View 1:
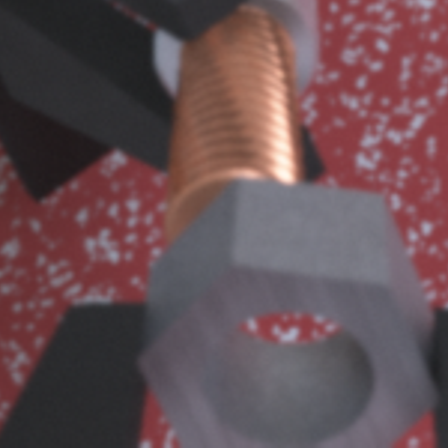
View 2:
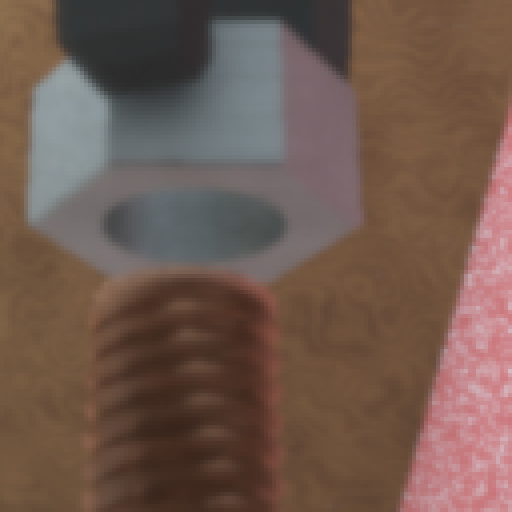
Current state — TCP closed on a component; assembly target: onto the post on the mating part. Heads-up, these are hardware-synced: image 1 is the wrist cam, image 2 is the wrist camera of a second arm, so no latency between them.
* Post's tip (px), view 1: (235, 231)
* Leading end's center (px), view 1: (290, 281)
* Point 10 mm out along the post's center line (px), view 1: (233, 316)
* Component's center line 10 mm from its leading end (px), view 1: (289, 379)
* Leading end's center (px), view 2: (194, 227)
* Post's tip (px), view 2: (184, 303)
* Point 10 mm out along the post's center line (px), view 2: (184, 160)
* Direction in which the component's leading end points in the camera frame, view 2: [0.00, 0.81, -0.58]
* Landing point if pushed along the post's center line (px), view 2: (194, 333)
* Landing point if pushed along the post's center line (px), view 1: (288, 220)

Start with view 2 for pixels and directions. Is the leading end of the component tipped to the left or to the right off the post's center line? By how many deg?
0°

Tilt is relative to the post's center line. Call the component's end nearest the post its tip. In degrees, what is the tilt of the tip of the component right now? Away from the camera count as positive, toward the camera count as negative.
+3°

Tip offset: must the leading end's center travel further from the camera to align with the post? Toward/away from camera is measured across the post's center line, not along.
No
